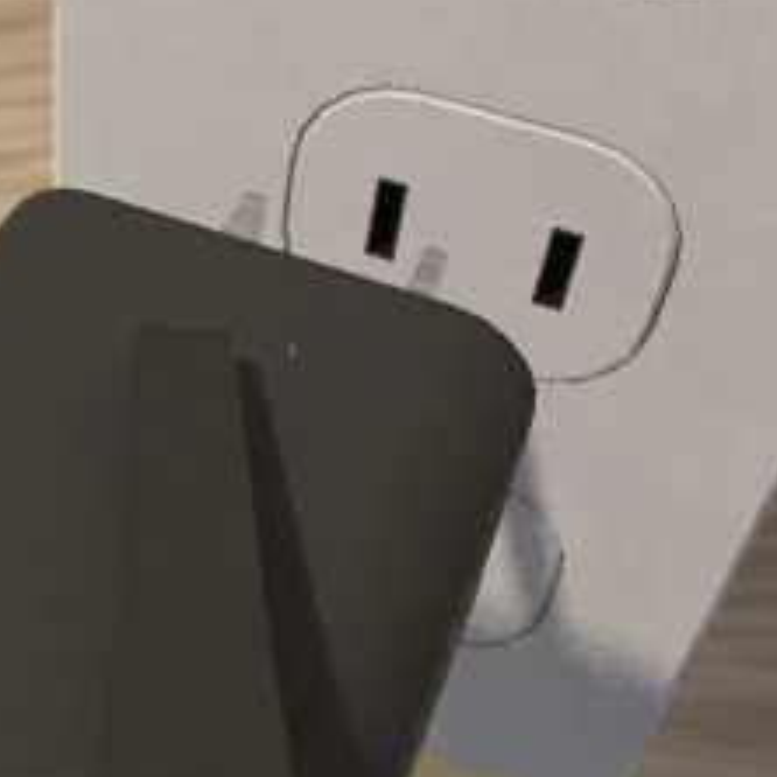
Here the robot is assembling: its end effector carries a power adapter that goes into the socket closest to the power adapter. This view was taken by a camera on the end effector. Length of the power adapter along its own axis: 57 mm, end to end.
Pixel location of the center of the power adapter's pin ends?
(341, 254)
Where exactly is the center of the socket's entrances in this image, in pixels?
(470, 244)
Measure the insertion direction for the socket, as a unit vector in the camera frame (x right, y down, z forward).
[0.36, -0.67, 0.65]
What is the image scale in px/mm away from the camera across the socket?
11.2
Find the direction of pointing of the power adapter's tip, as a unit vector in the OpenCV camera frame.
[0.38, -0.65, 0.66]
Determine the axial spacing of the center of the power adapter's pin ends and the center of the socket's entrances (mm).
8.3 mm
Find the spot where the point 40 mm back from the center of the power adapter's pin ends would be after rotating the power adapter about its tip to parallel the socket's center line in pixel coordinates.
(105, 713)
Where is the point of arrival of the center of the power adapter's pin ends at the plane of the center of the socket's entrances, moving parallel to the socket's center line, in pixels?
(376, 186)
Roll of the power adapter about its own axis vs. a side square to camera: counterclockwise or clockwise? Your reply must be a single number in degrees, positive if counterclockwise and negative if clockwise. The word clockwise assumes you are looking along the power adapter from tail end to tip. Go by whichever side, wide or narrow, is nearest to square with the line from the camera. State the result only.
+15
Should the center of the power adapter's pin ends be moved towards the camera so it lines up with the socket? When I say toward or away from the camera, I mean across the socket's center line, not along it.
No
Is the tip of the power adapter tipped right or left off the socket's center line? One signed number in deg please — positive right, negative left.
+1
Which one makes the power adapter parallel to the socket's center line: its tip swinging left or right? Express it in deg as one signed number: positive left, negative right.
+1
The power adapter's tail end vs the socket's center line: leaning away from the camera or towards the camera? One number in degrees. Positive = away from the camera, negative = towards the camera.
-1
